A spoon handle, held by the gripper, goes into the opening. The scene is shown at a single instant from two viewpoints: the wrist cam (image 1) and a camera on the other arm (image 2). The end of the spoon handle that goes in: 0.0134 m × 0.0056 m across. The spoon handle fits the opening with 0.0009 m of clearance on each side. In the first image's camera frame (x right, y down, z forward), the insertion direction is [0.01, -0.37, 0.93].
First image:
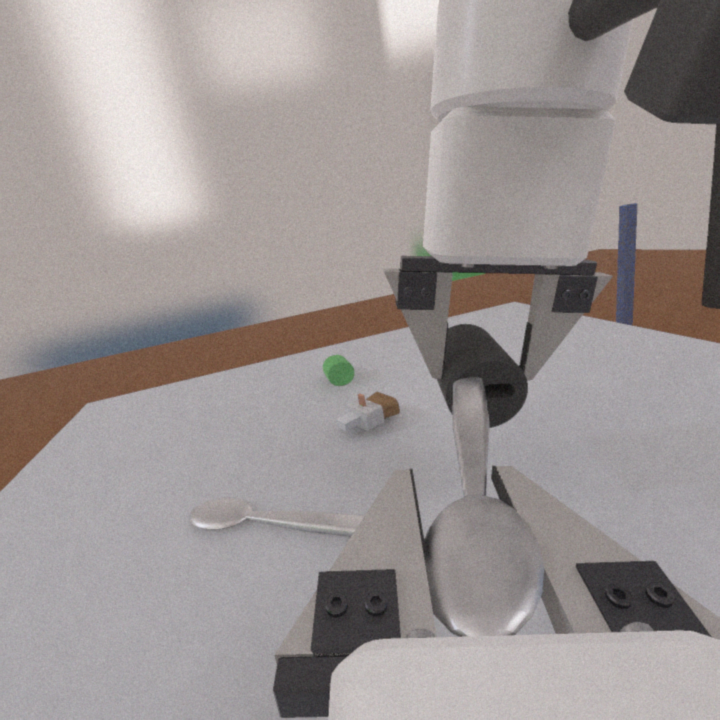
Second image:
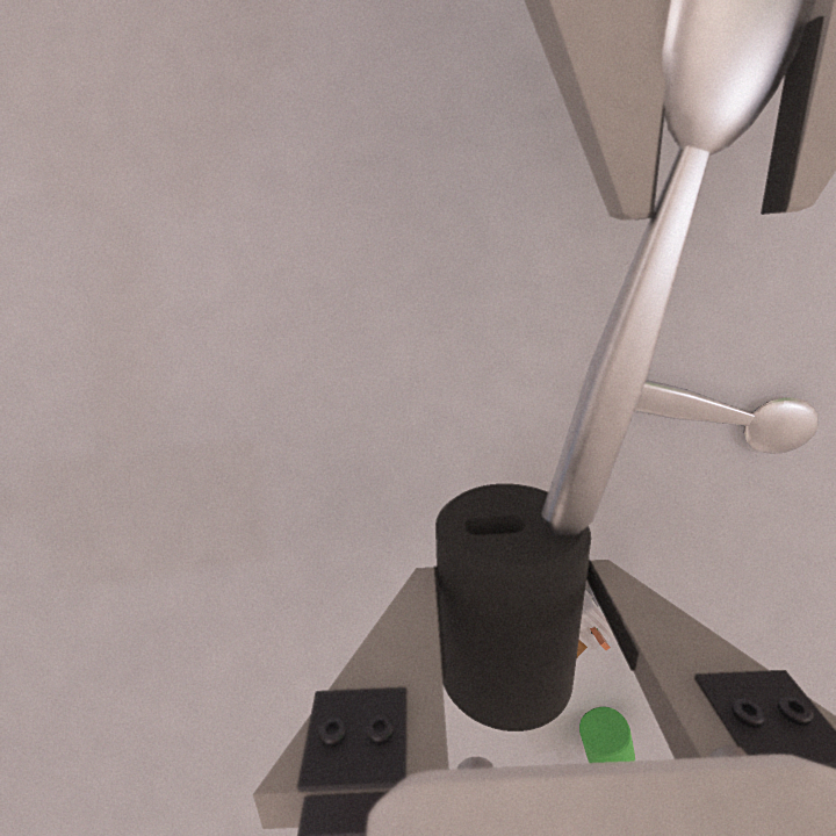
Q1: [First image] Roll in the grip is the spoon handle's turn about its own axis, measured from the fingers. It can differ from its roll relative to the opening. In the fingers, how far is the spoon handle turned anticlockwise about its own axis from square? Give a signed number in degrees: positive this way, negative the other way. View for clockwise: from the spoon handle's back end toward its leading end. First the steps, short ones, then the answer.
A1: Across its leading end, its midline runs from (459, 382) to (477, 379)
Square in the fingers, that would run from (459, 380) to (477, 381)
So it's rolled about 12° anticlockwise
=> 12
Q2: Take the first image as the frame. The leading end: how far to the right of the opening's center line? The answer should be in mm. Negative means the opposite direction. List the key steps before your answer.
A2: Leading end at (468, 380), opening at (498, 390)
Gap along the axis ≈ 1.5 mm
Pushed straight in, it lands at (467, 379)
Its miss has a component of 32.8 px to the left
Scale that way ≈ 2.16 px/mm
Offset = 32.8 / 2.16 = 15.2 mm
=> -15.2
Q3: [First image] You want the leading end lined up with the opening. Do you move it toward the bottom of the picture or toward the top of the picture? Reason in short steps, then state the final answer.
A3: Leading end at (468, 380), opening at (498, 390)
Gap along the axis ≈ 1.5 mm
Pushed straight in, it lands at (467, 379)
Its miss has a component of 11.3 px toward the top of the picture
Scale that way ≈ 1.97 px/mm
Offset = 11.3 / 1.97 = 5.7 mm
=> Down
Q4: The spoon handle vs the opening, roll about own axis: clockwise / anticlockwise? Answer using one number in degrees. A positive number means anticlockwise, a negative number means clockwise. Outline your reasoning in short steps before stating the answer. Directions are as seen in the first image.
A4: Across its leading end, its midline runs from (459, 382) to (477, 379)
Matched to the opening, that would run from (459, 380) to (477, 381)
So it's rolled about 14° anticlockwise
=> 14
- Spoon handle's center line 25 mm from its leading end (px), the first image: (469, 406)
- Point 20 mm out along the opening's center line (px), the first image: (513, 411)
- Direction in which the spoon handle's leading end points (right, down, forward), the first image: [0.22, -0.36, 0.91]
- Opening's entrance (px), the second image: (494, 525)
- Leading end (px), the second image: (563, 530)
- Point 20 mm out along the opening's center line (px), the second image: (496, 453)
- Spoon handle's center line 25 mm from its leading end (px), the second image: (596, 435)
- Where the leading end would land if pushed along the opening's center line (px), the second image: (562, 535)
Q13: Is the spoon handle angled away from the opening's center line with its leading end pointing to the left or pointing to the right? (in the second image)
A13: Left
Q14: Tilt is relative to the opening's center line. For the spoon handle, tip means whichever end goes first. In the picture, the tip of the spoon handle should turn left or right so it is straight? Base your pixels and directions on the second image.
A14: right
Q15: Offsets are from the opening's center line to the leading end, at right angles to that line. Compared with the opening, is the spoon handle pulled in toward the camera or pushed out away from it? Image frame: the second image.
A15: Pulled in
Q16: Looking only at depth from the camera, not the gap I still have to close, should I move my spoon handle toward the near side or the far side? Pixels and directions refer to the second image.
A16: Toward the far side.
